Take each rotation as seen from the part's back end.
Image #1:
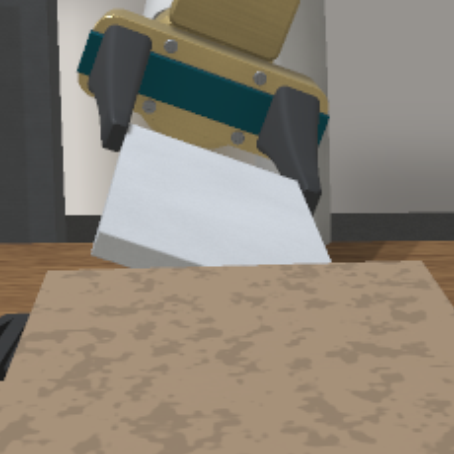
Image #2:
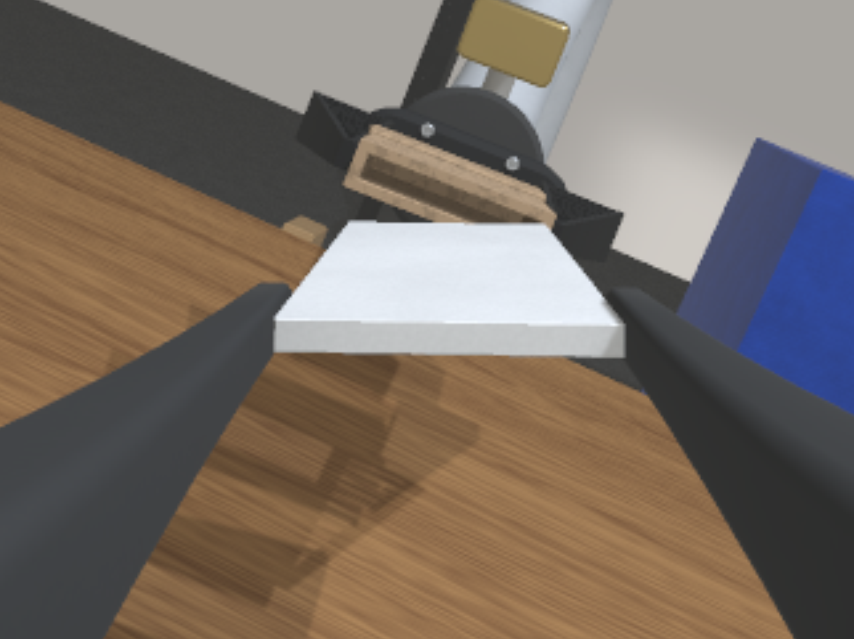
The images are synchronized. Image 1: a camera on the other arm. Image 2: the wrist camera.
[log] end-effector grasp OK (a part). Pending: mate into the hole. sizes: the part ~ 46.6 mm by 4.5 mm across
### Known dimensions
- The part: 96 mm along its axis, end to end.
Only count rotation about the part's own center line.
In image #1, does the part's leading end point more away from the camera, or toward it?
Toward
